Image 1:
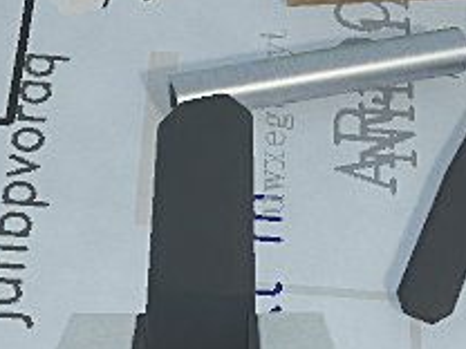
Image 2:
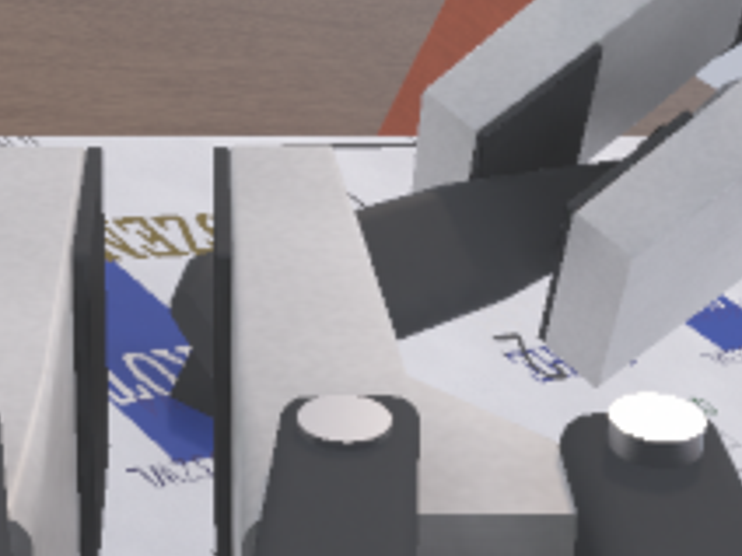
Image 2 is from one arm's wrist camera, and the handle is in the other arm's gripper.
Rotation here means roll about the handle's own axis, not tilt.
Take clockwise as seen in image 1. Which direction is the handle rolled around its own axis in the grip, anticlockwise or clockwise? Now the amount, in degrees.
16° anticlockwise
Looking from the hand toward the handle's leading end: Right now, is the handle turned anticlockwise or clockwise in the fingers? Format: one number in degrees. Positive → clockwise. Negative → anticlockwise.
-16
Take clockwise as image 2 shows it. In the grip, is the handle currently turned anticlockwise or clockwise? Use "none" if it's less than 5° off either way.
clockwise
